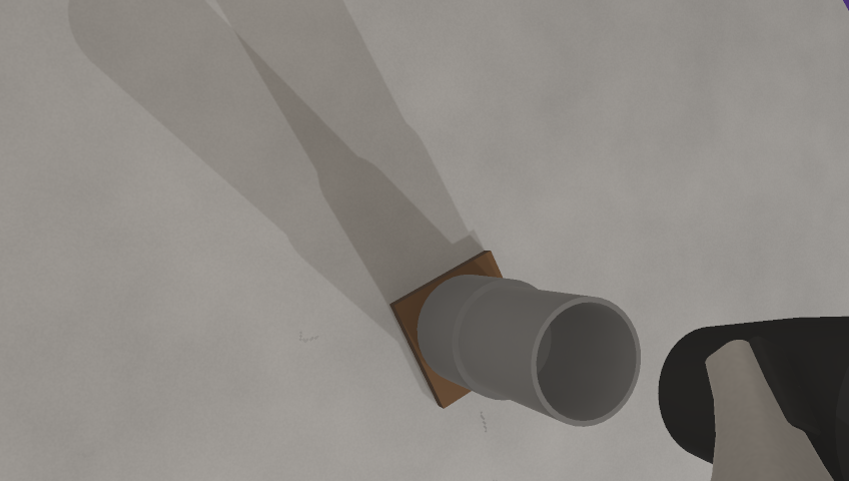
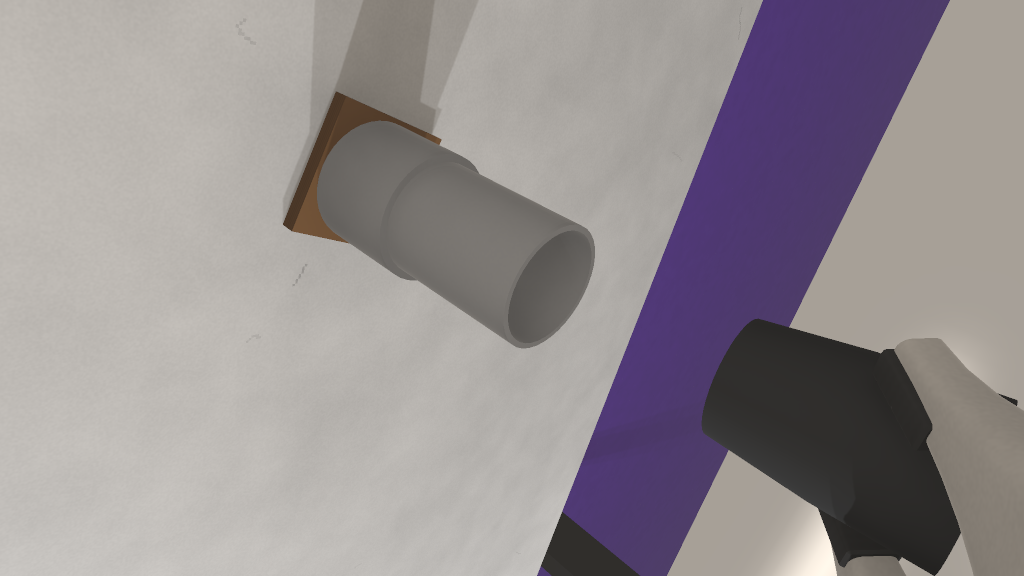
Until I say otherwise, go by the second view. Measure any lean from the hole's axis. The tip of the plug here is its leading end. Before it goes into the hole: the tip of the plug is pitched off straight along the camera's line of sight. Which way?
Away from the lens

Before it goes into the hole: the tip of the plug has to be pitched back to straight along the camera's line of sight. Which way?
Toward the lens

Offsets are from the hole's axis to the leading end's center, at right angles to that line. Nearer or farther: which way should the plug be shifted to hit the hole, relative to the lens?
Farther

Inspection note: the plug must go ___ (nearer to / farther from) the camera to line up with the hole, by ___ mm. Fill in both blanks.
Farther from, 3 mm

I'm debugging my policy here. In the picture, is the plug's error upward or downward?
Upward

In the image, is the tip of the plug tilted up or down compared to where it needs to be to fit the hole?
down

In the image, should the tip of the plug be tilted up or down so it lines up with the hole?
up
